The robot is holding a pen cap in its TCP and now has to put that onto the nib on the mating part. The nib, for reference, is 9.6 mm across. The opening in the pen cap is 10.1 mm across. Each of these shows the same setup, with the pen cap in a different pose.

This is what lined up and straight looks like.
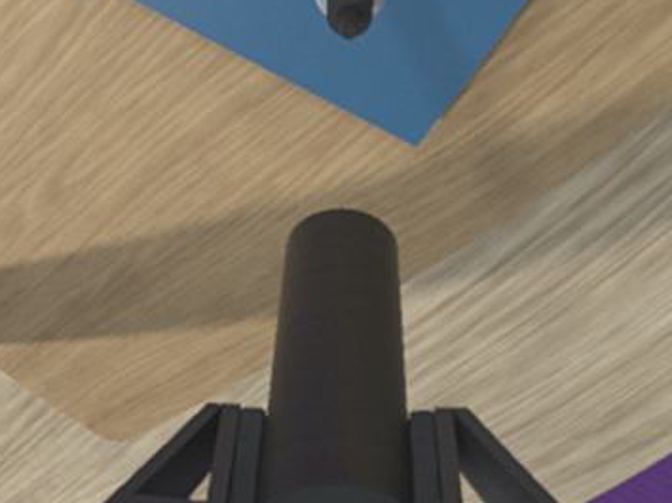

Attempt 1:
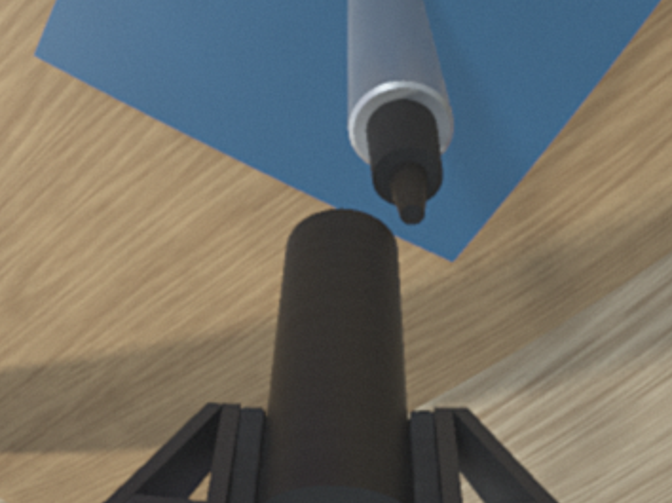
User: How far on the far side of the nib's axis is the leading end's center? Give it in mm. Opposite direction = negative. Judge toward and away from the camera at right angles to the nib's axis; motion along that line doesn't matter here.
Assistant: 2.9
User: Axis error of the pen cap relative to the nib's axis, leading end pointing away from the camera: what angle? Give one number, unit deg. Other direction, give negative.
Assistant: -2
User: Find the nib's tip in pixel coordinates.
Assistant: x=412, y=215

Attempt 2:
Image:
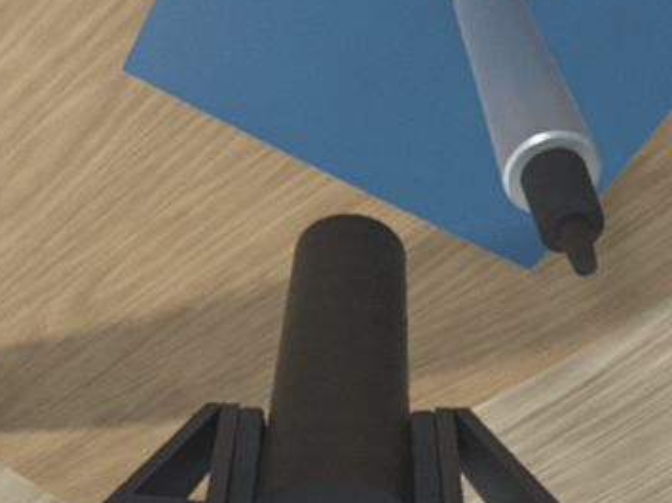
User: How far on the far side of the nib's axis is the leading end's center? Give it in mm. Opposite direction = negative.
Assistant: -8.8
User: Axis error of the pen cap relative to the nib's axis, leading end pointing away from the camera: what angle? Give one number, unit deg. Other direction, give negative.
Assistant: 2
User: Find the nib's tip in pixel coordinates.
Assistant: x=586, y=267

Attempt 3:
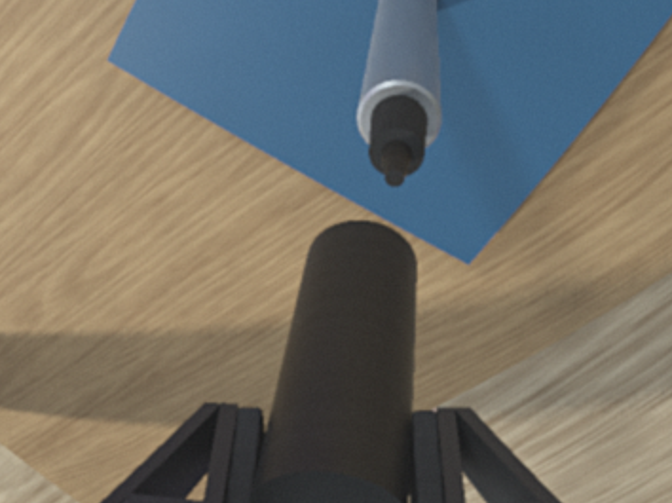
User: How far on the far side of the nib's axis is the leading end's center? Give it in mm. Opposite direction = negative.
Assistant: -3.6
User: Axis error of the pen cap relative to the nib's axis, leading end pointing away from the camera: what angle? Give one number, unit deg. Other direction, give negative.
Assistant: 0
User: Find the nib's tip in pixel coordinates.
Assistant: x=394, y=178

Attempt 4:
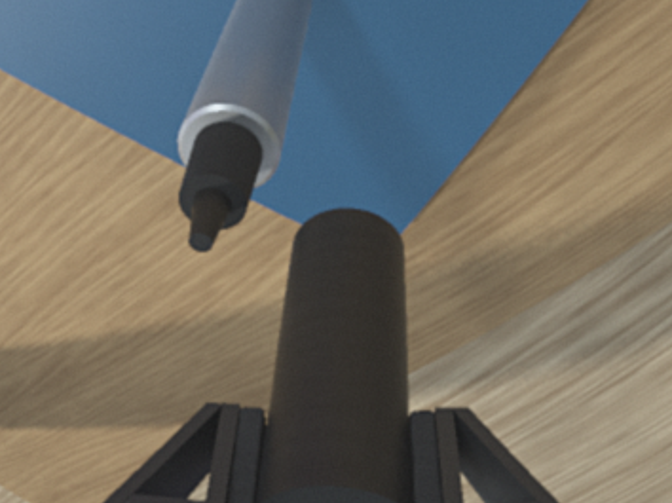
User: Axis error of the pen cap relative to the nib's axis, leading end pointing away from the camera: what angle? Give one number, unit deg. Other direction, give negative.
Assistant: 0
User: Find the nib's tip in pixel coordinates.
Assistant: x=200, y=243

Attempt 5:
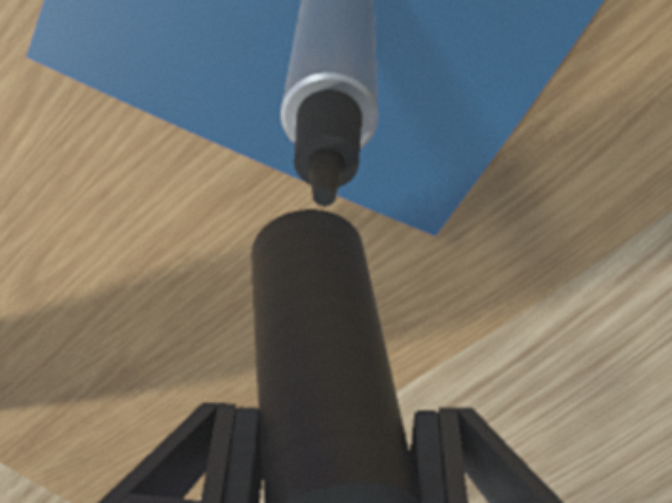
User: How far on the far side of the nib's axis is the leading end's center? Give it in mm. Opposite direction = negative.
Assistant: -0.1
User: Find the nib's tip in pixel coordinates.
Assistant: x=324, y=197

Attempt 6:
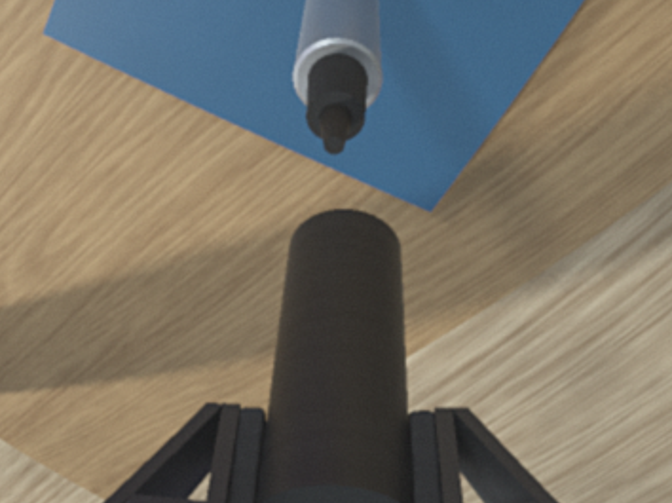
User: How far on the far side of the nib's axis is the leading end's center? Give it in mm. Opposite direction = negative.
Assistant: -0.4
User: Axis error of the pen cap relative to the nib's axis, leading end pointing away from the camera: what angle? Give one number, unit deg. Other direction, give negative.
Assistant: 0
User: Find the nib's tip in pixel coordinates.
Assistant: x=334, y=145

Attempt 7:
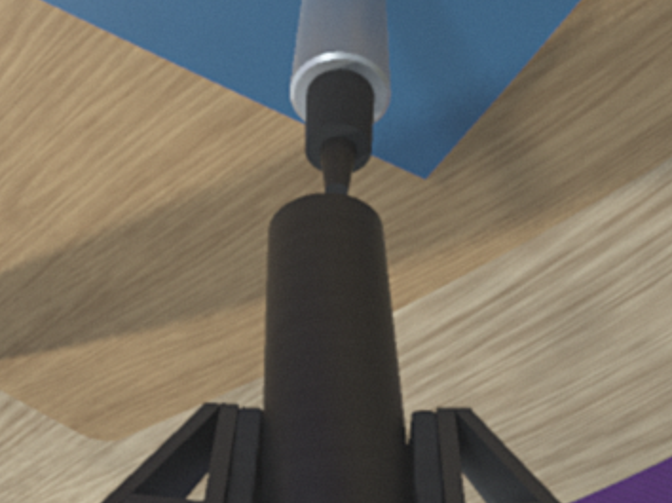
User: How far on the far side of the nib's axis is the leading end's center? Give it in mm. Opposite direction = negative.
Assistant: -2.7
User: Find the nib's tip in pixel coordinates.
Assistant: x=336, y=191
